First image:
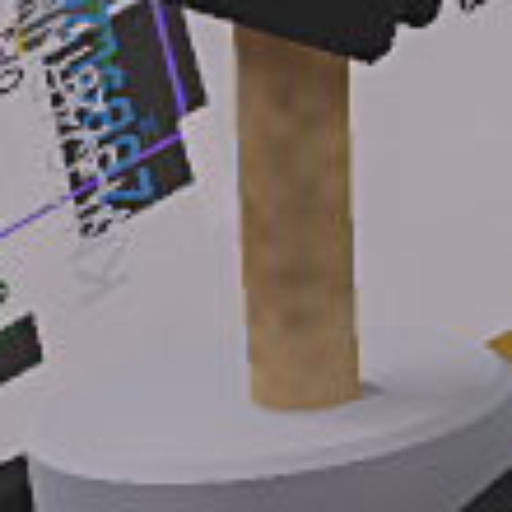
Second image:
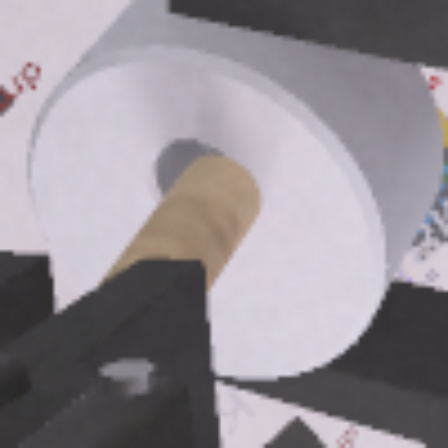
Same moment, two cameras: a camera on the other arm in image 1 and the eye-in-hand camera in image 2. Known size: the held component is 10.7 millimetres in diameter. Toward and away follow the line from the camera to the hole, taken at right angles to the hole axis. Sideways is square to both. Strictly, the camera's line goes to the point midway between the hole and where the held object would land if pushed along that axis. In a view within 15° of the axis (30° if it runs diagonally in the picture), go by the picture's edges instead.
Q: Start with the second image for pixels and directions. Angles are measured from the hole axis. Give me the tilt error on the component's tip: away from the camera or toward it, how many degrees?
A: Away from the camera, 5°

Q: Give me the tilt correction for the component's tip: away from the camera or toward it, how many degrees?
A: Toward the camera, 5°
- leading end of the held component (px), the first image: [305, 392]
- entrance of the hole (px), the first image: [322, 387]
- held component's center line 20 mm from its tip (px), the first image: [294, 185]
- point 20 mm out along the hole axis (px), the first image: [300, 182]
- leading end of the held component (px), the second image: [221, 194]
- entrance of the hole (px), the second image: [195, 185]
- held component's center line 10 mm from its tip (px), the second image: [191, 235]
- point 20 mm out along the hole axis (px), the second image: [128, 279]
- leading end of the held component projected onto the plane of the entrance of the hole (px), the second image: [223, 191]
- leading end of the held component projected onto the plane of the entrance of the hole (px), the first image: [305, 399]

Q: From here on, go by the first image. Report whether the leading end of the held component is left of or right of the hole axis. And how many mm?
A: 2 mm left

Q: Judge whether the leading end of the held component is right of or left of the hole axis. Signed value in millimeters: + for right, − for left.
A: -2
